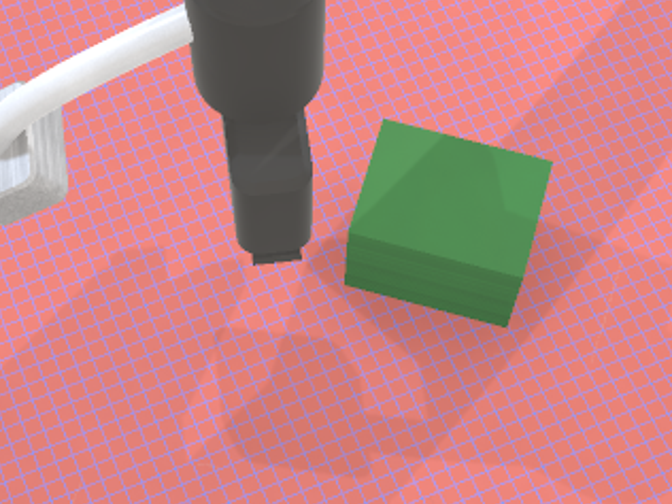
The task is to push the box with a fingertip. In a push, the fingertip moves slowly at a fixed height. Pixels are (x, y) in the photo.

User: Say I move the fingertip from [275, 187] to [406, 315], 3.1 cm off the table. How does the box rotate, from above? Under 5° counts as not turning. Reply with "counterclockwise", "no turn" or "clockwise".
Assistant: counterclockwise
